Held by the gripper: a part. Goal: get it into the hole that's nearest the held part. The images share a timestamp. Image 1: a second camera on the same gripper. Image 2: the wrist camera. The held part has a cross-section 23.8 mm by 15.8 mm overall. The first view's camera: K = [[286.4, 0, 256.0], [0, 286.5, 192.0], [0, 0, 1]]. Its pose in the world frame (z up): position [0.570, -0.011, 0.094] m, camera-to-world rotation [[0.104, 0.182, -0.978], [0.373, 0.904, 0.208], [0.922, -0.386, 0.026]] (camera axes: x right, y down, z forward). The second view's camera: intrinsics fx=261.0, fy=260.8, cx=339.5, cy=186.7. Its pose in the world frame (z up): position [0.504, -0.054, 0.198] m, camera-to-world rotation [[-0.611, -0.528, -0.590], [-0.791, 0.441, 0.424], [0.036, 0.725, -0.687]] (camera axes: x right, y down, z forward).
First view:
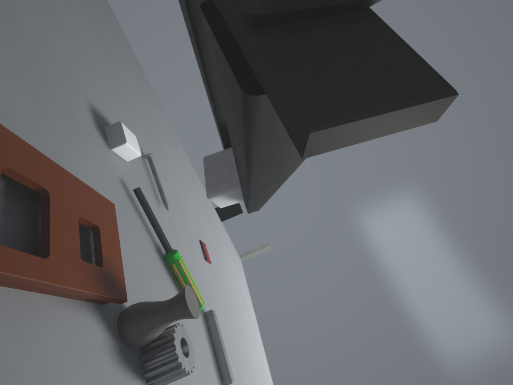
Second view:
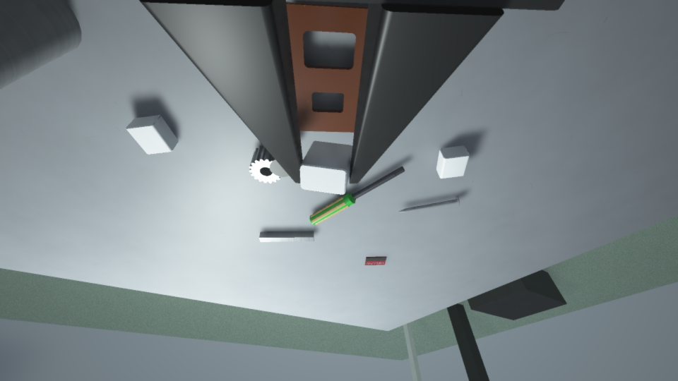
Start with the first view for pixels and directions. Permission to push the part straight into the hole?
No. Swing the part's rear end 4° toward the top of the picture and 15° away from the viewer, pivoting on its leading end. Move the part 4 mm toward the bottom of the picture and 2 mm away from the viewer. Then push it straight in.

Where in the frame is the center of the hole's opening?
(91, 242)

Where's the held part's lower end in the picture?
(211, 182)

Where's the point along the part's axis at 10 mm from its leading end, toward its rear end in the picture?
(229, 177)

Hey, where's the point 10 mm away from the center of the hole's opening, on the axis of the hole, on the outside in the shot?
(109, 234)

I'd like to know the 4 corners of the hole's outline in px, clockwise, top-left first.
(78, 215), (99, 226), (103, 268), (80, 260)

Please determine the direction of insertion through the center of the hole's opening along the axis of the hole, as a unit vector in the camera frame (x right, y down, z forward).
[-0.92, 0.39, -0.03]

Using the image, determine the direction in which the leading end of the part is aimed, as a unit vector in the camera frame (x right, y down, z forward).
[-0.93, 0.29, 0.22]

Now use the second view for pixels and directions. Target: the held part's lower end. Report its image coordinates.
(332, 154)

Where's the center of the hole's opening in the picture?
(327, 102)

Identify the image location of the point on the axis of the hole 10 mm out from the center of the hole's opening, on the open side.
(328, 109)

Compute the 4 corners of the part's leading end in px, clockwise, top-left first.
(313, 141), (352, 145), (350, 167), (313, 162)

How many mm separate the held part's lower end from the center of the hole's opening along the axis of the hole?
68 mm

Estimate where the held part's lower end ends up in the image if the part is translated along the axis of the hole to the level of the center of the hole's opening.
(331, 98)

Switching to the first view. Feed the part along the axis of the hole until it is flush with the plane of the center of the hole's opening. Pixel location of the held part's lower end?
(85, 235)

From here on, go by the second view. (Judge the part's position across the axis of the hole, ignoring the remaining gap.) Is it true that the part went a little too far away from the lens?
No
